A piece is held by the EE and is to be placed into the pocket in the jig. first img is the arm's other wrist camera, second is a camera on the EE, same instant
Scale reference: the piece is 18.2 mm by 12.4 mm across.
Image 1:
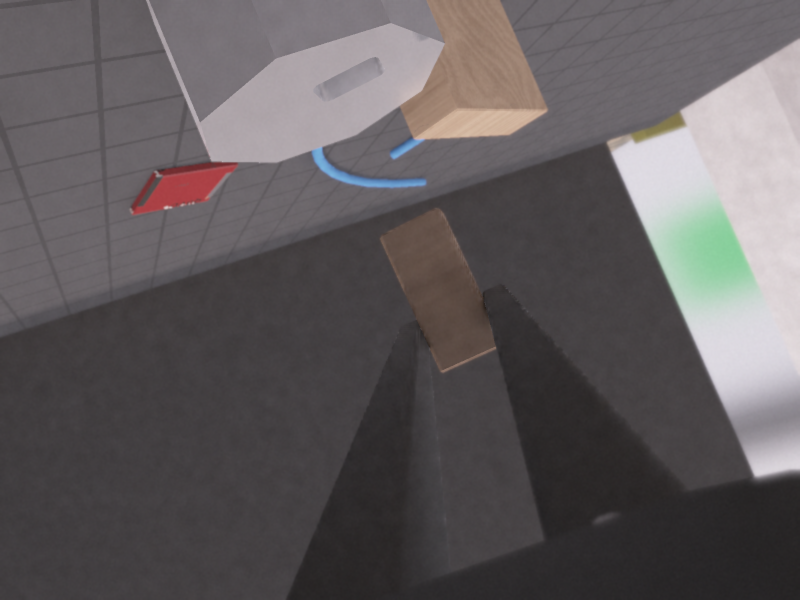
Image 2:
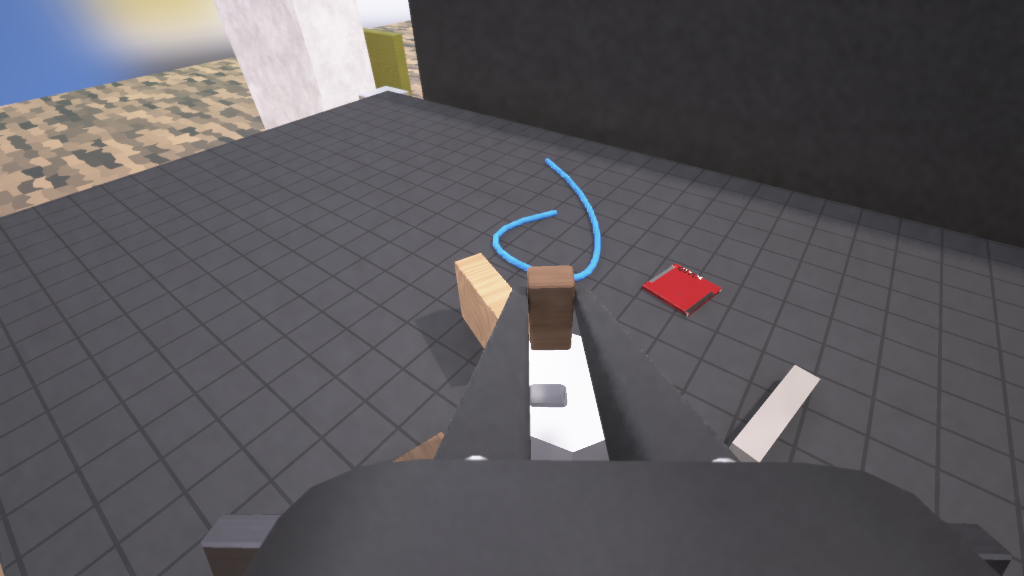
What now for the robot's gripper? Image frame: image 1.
Tilt the piece's rear end 4 degrees away from the camera, pivoting on its tip. Shift the piece 1 mm away from the camera. Then guide it straight in.
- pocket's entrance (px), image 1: (349,80)
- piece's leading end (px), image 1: (411,224)
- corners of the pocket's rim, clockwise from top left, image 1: (310,88), (376,54), (386,72), (325,103)
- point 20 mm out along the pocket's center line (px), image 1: (377,144)
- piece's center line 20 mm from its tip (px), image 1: (441,289)
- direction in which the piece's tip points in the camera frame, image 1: [-0.41, -0.91, 0.11]
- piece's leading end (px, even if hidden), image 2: (550,340)
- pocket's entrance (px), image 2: (547,395)
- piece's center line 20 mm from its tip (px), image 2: (550,310)
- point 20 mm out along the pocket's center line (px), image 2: (548,371)
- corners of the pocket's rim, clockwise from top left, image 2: (528,384), (565,384), (568,407), (528,407)
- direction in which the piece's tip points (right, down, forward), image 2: [0.06, 0.71, 0.71]
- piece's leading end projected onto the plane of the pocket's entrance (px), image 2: (547,397)
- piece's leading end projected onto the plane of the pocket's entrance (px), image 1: (349,78)
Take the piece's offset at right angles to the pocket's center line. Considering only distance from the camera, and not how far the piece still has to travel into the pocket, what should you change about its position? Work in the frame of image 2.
Move it farther from the camera
